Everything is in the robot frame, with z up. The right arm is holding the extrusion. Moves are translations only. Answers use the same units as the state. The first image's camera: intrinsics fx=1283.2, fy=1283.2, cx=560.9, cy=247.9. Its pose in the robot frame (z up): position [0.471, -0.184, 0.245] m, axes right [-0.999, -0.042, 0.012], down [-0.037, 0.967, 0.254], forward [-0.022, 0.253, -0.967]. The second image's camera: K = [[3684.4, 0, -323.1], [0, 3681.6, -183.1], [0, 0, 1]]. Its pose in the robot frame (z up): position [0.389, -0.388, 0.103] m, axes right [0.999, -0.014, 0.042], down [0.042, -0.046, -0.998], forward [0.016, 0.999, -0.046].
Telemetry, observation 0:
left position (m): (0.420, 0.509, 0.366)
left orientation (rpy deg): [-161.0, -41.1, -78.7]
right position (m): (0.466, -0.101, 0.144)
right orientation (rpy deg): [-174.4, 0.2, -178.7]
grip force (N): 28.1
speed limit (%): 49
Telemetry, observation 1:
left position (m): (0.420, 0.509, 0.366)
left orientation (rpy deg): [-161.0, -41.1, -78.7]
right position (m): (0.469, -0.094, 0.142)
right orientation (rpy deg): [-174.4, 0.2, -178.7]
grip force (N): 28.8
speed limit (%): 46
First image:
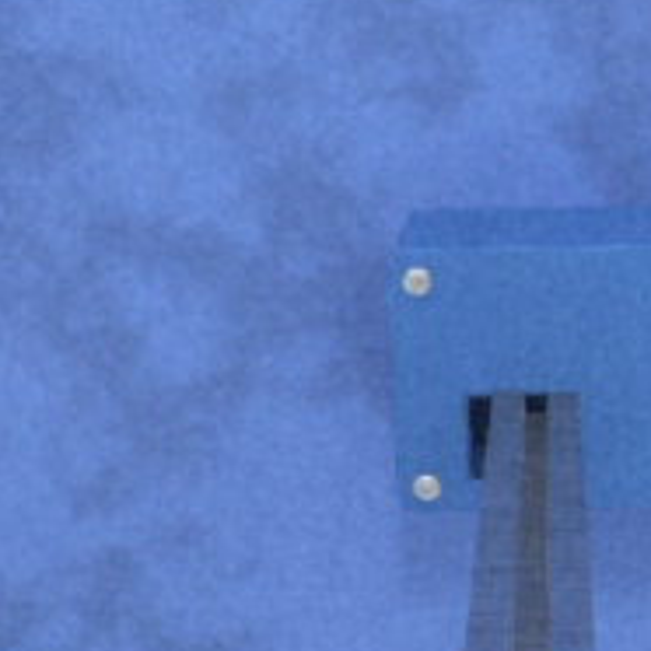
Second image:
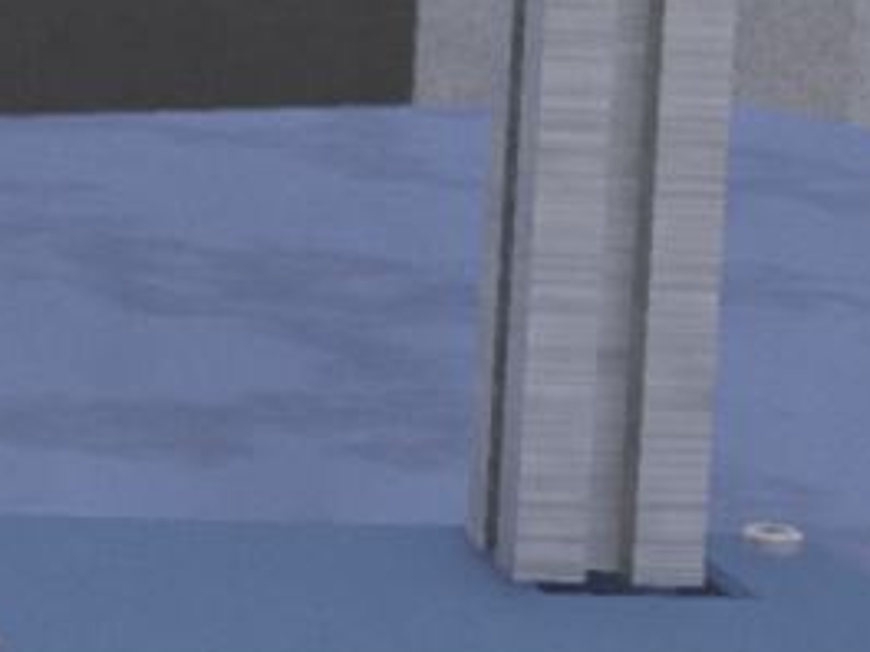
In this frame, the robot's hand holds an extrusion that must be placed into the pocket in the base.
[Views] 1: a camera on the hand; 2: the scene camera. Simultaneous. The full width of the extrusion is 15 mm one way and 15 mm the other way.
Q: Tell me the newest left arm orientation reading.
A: [-161.0, -41.1, -78.7]

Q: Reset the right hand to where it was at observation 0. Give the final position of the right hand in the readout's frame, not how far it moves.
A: (0.466, -0.101, 0.144)

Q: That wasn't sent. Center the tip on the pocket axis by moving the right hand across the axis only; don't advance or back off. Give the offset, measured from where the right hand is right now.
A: (0.004, 0.002, 0.000)
